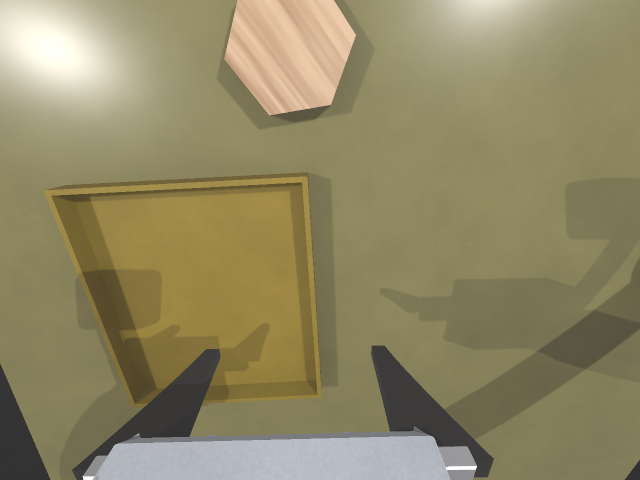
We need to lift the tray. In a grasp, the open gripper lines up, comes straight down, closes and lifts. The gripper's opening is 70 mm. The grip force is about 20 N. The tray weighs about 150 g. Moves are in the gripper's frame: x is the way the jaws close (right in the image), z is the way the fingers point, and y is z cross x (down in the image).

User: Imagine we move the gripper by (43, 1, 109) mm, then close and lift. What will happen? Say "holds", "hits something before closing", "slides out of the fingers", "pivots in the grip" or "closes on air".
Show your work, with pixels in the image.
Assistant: Open fingertips: (314, 255) and (399, 254)
Their height above the table: 8 mm
Way in: a finger hits the tray at (308, 264).
Answer: hits something before closing

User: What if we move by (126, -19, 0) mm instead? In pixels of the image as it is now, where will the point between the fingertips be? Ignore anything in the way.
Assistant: (578, 312)

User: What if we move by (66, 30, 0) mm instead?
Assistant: (428, 394)

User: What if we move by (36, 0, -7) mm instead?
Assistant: (377, 360)

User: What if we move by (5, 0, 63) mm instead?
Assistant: (308, 282)

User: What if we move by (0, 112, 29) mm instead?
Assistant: (304, 446)

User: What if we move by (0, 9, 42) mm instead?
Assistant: (300, 312)

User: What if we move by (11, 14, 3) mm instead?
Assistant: (319, 368)

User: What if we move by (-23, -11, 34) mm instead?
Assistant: (257, 291)
